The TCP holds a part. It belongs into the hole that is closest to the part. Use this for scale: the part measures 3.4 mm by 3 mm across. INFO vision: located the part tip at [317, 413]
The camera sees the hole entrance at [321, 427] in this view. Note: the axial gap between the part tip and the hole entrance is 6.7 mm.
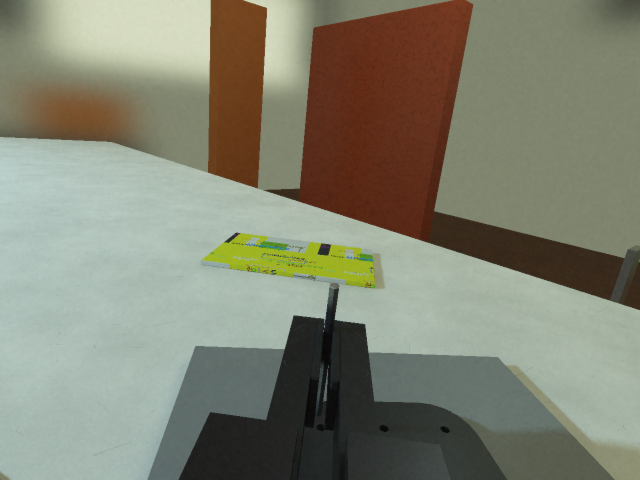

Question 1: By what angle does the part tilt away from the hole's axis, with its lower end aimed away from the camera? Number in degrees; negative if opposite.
11
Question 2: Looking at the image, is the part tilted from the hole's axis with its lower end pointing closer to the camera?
no
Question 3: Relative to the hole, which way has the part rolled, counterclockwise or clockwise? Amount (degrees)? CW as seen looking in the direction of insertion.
Can't tell exactly from this view: probably between 37° clockwise and 1° clockwise. I'd look again from closer, or from another side.
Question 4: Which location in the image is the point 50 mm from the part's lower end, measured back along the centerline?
[331, 306]
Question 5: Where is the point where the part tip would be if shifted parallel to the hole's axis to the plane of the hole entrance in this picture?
[315, 427]
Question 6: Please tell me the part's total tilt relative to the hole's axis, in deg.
11°
